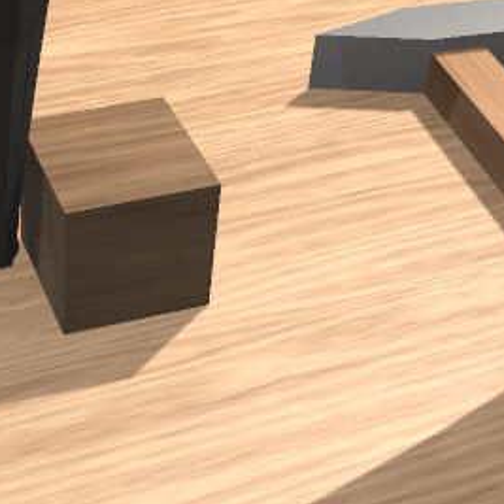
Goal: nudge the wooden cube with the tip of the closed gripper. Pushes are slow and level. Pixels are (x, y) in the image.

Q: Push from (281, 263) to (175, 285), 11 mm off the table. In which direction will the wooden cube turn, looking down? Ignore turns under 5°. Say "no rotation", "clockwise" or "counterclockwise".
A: clockwise
